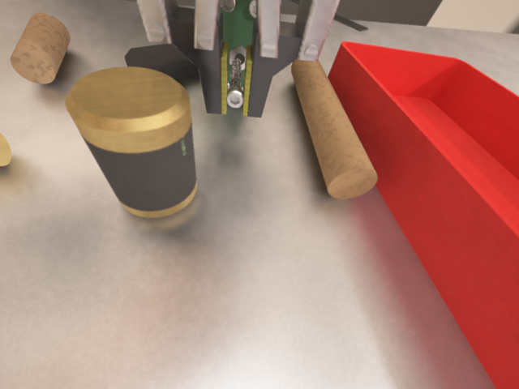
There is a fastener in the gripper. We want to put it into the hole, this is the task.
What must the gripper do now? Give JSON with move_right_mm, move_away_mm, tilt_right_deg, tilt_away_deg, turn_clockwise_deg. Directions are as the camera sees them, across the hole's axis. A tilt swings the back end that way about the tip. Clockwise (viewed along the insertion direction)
{"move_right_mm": 1.1, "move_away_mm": -1.9, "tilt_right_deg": -5, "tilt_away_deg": 1, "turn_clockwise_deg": 0}
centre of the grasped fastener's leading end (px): (236,63)
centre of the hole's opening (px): (239,59)
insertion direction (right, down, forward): [0.05, -0.79, 0.61]
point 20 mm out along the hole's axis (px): (235,76)
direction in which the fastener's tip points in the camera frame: [-0.04, -0.80, 0.60]
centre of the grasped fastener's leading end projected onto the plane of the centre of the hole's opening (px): (236,61)
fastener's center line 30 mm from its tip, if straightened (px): (228,91)
